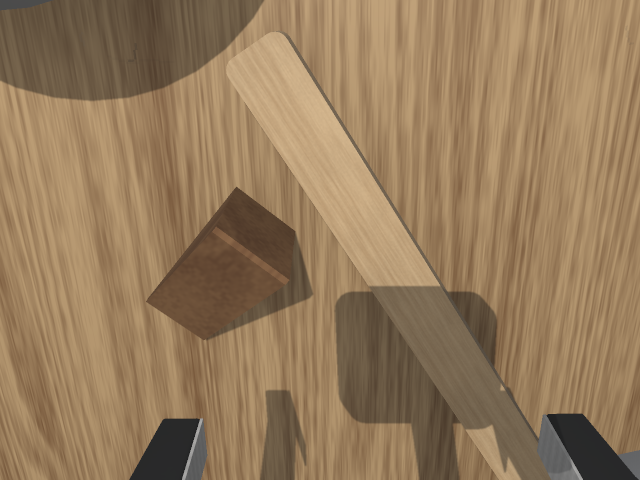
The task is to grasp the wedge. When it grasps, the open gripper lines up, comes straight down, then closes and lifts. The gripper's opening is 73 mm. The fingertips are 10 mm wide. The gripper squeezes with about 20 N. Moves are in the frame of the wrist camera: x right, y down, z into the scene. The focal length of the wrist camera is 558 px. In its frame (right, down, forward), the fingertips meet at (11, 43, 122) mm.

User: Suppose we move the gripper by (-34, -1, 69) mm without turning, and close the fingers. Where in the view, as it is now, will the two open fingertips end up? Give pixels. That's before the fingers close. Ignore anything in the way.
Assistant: (146, 362) and (359, 359)

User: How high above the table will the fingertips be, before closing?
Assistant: 22 mm

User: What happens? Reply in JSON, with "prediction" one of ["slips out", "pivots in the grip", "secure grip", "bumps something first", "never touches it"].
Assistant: {"prediction": "never touches it"}

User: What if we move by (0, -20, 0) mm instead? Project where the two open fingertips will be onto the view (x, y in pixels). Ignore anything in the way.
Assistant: (205, 346) and (539, 342)

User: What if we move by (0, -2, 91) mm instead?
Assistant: (254, 347) and (445, 344)

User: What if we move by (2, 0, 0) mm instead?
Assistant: (215, 436) and (549, 432)

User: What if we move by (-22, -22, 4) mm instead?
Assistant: (112, 331) and (436, 327)
